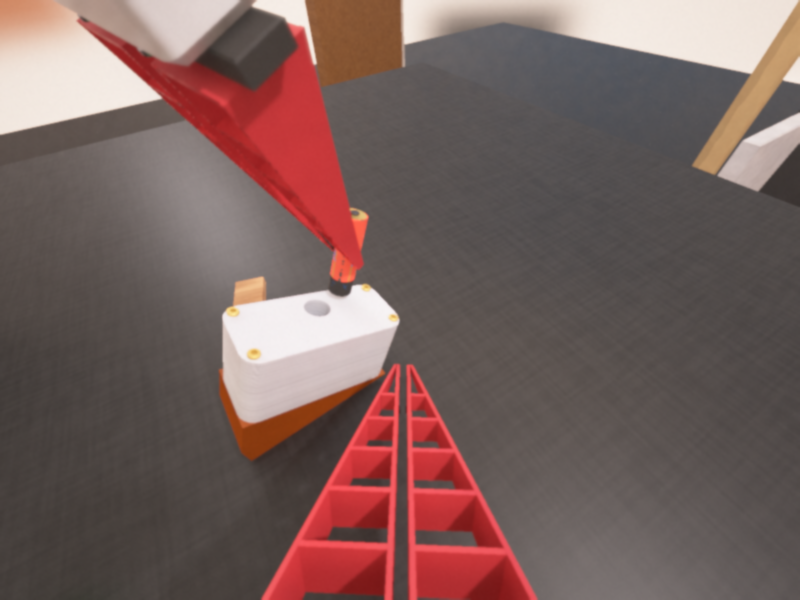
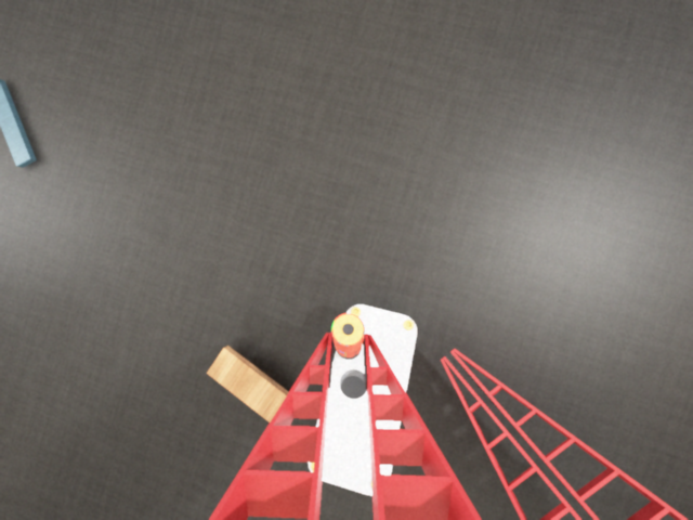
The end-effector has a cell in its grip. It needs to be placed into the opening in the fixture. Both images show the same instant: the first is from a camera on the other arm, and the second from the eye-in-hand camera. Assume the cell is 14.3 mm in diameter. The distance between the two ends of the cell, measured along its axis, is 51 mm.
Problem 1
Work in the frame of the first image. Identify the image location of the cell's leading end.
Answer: (339, 290)

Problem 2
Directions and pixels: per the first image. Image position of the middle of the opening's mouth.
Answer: (317, 307)

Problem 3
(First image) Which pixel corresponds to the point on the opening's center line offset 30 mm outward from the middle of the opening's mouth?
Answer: (326, 263)

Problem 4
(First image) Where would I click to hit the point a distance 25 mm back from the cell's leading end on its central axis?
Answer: (346, 254)

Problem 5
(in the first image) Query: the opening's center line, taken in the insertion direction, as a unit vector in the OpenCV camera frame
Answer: [-0.27, 0.79, 0.56]

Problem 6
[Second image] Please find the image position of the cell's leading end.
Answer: (348, 346)

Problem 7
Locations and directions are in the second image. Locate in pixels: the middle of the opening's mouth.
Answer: (353, 383)

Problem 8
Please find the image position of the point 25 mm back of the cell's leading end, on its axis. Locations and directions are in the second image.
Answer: (348, 339)

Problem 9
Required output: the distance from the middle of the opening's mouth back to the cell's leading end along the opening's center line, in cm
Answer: 0.4

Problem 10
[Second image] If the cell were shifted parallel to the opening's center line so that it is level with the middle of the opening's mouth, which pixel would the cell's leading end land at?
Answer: (348, 348)

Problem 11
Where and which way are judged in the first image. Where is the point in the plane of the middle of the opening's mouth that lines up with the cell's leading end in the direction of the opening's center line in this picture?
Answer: (338, 295)

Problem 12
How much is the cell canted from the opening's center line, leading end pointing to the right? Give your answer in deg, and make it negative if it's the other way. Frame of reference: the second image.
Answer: 0

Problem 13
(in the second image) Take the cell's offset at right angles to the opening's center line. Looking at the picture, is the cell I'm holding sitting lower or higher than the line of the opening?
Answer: higher

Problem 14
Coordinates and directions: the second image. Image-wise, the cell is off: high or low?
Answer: High

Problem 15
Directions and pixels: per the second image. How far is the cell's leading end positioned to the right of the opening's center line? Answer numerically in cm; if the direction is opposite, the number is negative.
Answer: -0.2

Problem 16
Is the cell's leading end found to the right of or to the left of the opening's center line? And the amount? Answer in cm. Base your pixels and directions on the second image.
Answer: 0.2 cm left

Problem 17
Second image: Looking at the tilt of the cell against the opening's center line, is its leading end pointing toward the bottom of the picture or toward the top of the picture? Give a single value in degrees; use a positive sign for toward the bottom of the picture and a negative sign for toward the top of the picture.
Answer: -2

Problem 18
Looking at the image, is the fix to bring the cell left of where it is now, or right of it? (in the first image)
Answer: The fix is to bring it left.

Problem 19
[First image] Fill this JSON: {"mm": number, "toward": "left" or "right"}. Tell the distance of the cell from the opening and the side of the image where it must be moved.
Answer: {"mm": 10, "toward": "left"}
